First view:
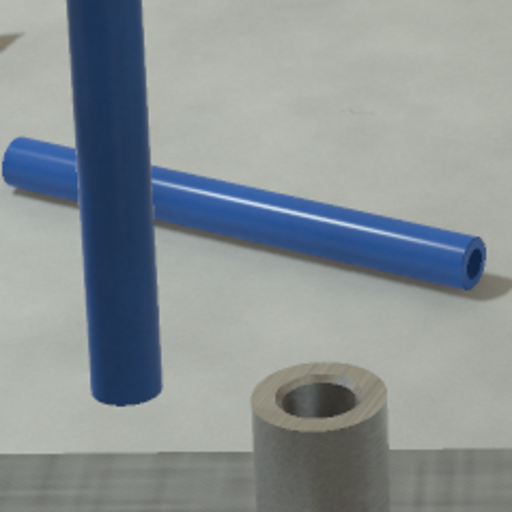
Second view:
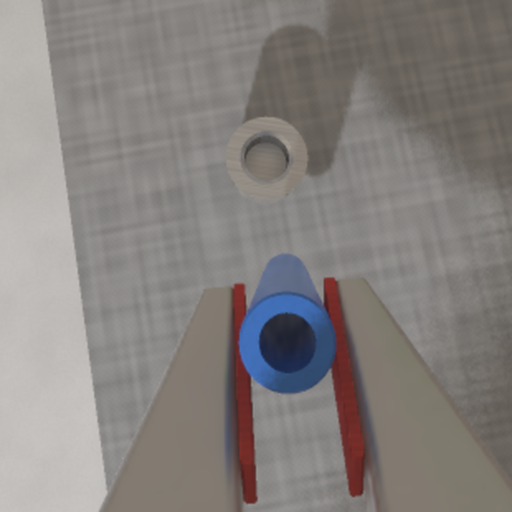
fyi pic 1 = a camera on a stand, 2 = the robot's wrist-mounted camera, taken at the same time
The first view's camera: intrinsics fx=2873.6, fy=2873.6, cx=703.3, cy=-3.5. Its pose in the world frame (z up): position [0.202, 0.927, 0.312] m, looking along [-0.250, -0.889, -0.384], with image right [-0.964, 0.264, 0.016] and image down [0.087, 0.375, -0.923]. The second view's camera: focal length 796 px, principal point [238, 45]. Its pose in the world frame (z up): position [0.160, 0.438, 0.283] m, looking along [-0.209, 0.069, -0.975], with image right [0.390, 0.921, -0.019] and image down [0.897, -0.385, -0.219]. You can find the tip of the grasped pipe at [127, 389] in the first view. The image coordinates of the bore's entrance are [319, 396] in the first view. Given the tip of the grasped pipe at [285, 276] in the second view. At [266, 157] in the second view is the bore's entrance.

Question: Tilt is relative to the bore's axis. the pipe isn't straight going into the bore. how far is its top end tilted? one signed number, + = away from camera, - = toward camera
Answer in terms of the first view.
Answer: +2°
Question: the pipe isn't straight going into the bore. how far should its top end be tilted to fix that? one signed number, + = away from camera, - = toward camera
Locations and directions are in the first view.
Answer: -2°
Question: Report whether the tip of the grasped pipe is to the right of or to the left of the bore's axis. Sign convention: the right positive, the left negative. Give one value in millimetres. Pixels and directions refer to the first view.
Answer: -35.9
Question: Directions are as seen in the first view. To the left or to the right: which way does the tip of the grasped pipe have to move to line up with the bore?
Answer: right
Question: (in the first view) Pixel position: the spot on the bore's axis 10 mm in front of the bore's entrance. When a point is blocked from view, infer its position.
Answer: [317, 350]
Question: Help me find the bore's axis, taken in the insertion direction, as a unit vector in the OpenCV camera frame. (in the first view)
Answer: [-0.02, 0.92, 0.38]
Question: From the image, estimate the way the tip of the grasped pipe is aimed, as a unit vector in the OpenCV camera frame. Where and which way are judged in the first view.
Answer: [-0.02, 0.94, 0.35]
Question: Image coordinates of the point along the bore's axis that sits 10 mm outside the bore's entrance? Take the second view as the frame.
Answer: [267, 154]
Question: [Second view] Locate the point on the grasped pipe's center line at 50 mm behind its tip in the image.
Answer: [286, 290]
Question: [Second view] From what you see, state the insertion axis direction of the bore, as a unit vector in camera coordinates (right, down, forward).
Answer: [0.02, 0.22, 0.98]
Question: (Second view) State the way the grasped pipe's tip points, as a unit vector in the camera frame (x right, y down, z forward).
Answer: [0.06, 0.22, 0.97]
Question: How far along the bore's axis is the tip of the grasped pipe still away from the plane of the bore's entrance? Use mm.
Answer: 1.3 mm
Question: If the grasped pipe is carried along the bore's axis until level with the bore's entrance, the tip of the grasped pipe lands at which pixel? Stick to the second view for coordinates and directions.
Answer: [285, 276]
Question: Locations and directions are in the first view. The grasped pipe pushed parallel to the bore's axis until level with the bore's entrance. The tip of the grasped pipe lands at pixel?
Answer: [127, 394]
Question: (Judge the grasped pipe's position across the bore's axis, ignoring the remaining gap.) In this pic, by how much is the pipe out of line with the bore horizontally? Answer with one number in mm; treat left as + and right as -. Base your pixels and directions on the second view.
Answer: -5.5 mm
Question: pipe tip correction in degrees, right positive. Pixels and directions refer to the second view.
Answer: -2
